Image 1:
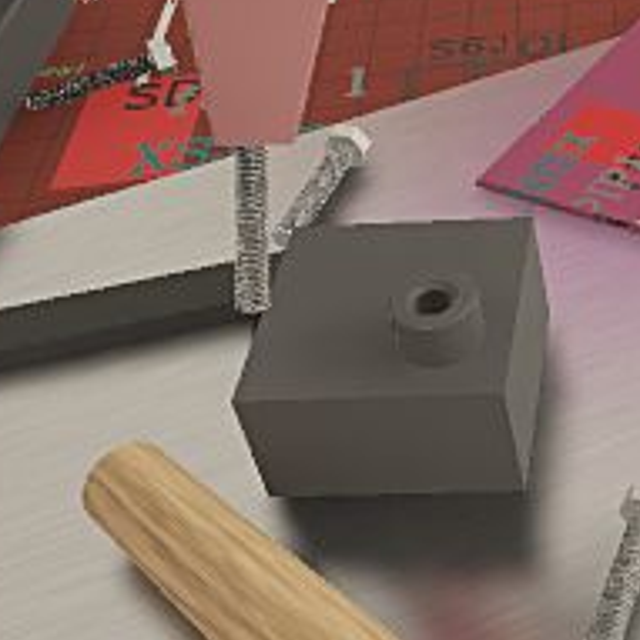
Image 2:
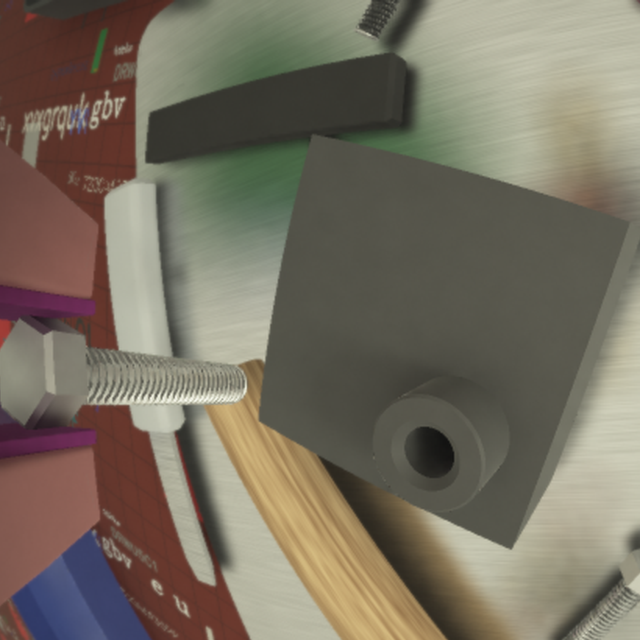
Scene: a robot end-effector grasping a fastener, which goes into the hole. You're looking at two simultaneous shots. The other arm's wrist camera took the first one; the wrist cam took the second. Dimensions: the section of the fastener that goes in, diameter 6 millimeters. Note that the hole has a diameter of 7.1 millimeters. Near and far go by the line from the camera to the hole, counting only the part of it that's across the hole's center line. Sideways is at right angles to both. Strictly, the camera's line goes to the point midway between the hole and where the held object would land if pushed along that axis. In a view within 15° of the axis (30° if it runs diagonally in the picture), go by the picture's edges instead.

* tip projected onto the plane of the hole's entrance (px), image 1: [255, 314]
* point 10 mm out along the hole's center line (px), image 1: [421, 255]
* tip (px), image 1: [252, 306]
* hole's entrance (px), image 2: [424, 456]
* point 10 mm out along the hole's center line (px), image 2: [384, 488]
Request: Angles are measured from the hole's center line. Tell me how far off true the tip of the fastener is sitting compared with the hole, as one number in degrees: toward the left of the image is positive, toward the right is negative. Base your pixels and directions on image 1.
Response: 16°
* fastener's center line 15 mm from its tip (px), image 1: [251, 228]
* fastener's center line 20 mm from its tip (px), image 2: [146, 379]
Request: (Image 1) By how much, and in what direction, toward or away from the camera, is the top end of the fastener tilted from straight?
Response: 15° away from the camera
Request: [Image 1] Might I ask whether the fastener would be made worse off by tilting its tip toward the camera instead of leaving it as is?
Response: Yes
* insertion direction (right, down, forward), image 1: [0.09, 0.75, 0.65]
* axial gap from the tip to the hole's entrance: 2.0 mm
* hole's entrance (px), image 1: [431, 297]
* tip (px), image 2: [232, 384]
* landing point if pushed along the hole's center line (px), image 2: [241, 381]
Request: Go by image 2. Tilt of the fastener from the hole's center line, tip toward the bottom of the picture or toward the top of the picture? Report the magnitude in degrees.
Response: down, 8 deg
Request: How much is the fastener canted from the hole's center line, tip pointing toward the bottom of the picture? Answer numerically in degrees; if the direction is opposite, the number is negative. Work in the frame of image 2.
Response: +8
